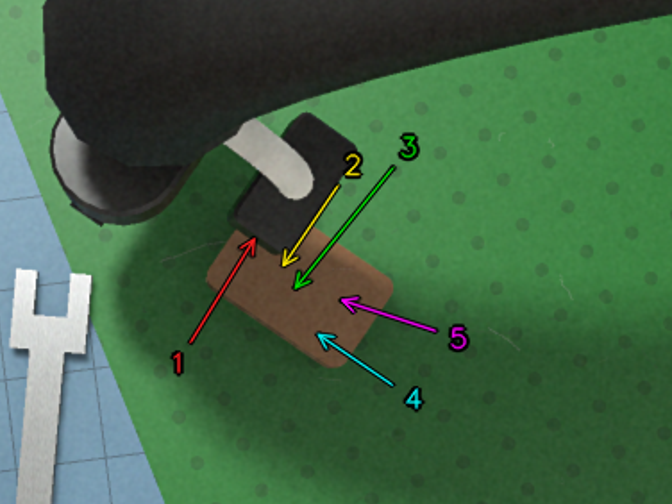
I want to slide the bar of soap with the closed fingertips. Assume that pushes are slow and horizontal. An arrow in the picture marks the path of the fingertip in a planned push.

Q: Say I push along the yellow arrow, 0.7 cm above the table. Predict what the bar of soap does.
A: It slides, and turns counterclockwise by about 20° (seen from above).

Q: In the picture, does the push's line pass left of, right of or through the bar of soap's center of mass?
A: Left of it

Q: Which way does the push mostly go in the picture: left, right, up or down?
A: down

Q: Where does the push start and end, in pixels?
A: From (337, 185) to (283, 265)
